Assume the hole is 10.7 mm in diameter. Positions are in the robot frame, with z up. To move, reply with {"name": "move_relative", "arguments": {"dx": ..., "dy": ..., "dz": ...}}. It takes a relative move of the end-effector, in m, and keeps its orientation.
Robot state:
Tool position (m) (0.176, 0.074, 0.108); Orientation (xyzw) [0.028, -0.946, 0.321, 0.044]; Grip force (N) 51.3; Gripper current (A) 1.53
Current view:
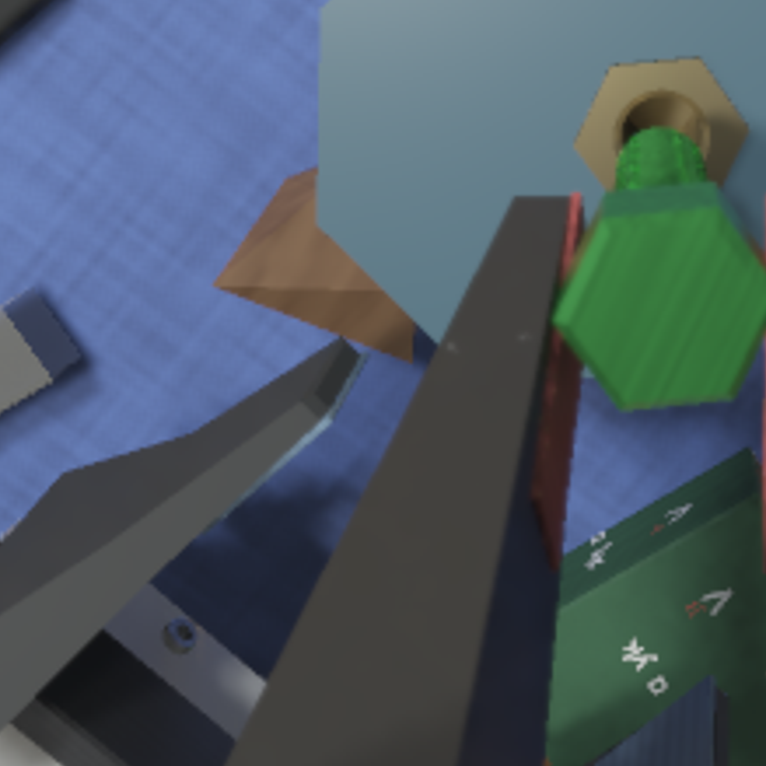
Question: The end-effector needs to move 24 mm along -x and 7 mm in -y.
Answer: {"name": "move_relative", "arguments": {"dx": -0.024, "dy": -0.007, "dz": 0.000}}
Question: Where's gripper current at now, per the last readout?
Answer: 1.53 A
